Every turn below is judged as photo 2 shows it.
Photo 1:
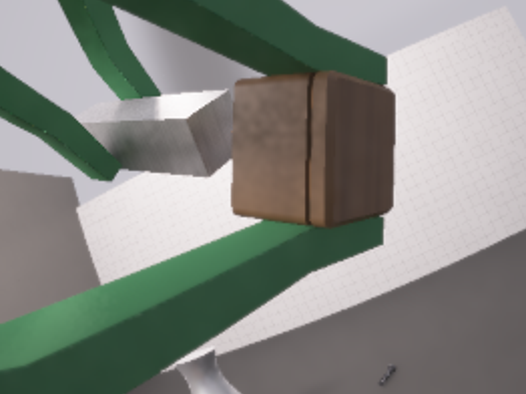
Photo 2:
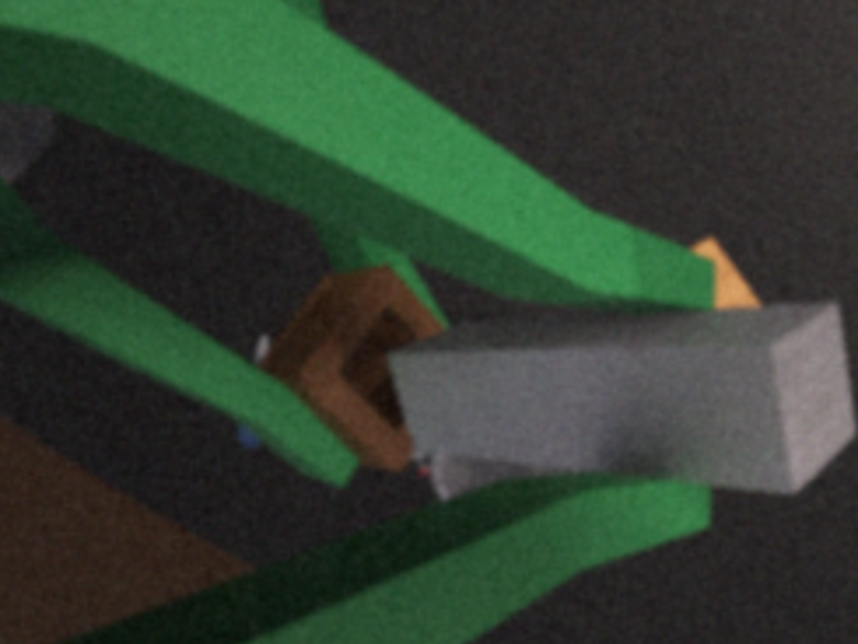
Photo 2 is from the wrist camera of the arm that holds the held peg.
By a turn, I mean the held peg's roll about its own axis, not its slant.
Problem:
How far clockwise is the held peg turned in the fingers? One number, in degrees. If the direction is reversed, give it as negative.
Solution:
-21
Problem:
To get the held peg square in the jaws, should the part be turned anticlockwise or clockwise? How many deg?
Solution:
21° clockwise
